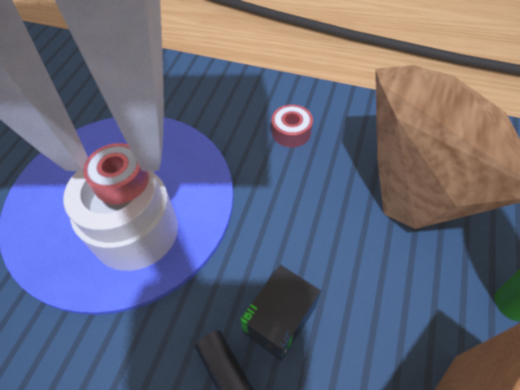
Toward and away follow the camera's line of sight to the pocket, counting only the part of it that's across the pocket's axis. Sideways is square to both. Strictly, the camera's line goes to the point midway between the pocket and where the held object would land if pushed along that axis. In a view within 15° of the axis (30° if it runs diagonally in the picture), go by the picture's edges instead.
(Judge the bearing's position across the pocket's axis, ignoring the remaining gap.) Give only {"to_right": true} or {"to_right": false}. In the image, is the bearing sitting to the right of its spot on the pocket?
{"to_right": true}
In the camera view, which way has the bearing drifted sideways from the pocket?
To the right
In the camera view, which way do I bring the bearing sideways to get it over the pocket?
To the left
